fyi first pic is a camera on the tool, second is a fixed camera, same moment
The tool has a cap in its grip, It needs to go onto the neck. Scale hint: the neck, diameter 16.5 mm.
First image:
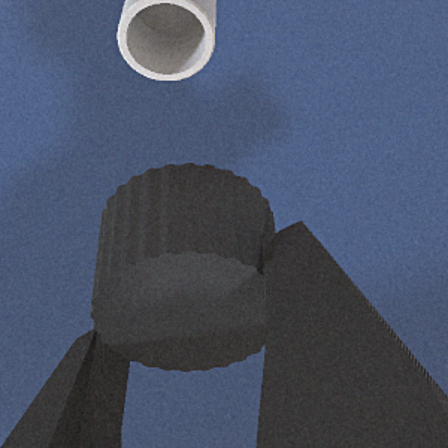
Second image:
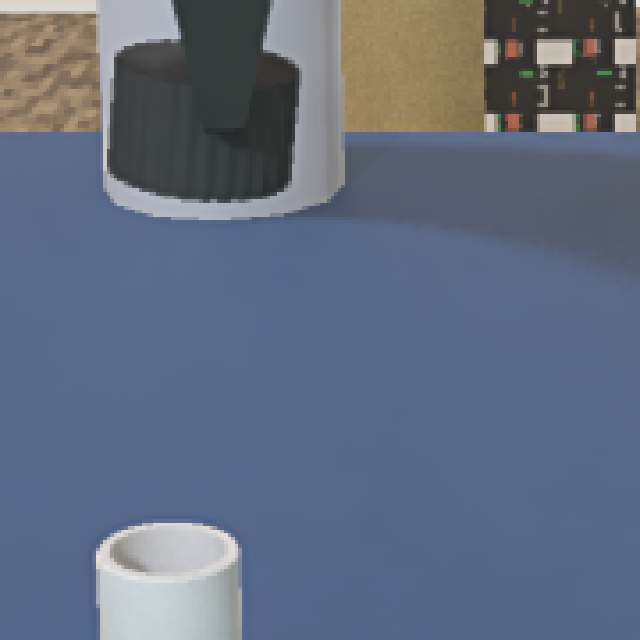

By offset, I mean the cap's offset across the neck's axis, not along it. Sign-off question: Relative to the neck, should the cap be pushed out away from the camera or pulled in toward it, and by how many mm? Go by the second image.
In toward the camera, 3.0 mm
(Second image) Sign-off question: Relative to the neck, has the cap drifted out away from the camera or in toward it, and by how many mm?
Out away from the camera, 3.0 mm
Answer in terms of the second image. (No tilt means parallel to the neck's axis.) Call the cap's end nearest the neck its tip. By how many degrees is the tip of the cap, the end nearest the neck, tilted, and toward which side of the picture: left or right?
7° to the left
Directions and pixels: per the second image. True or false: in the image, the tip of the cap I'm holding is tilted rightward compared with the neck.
False
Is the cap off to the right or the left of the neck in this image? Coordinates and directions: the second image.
The right
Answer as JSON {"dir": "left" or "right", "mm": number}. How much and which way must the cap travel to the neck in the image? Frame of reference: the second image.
{"dir": "left", "mm": 5.2}
